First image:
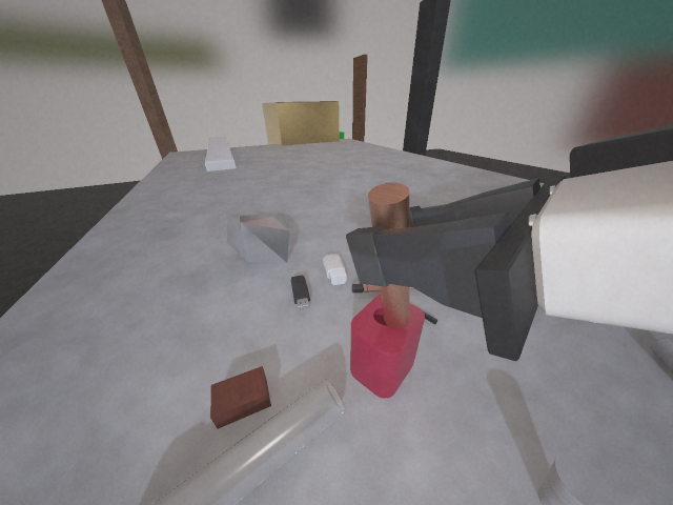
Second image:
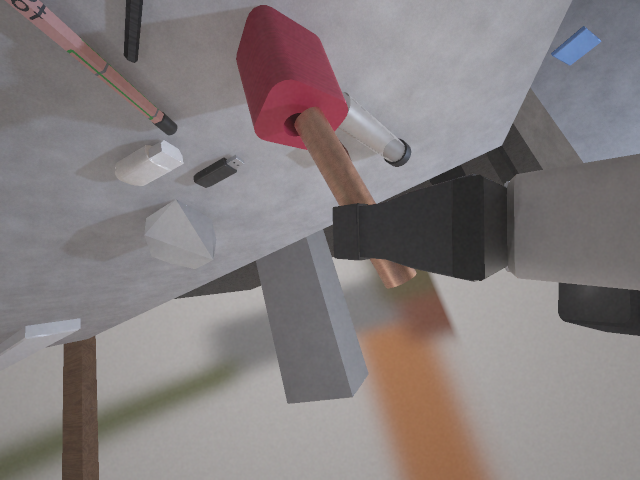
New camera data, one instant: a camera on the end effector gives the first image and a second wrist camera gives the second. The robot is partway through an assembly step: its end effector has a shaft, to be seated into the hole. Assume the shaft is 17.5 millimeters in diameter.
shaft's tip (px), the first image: [396, 318]
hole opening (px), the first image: [385, 316]
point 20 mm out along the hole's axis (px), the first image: [387, 295]
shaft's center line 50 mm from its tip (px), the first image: [393, 272]
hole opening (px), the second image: [298, 125]
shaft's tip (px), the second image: [308, 119]
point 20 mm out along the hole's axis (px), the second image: [307, 152]
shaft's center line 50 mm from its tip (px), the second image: [352, 195]
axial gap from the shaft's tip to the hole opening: 4 mm
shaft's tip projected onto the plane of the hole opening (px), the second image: [306, 113]
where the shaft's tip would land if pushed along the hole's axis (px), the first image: [396, 322]
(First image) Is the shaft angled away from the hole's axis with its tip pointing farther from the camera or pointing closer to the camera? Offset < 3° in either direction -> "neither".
farther
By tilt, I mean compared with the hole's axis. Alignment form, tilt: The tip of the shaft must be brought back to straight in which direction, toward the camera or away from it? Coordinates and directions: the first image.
The tip must be brought back 14° toward the camera.
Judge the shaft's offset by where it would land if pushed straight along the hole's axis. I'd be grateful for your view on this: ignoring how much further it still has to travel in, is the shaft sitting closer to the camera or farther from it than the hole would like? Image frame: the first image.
closer
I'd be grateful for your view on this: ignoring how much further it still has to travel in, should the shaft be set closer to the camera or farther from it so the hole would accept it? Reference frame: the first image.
farther
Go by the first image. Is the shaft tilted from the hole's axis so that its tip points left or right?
right
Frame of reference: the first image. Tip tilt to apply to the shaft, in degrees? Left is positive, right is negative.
+7°
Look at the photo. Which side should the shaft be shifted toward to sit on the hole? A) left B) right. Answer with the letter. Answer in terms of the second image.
A
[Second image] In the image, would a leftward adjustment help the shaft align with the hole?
Yes
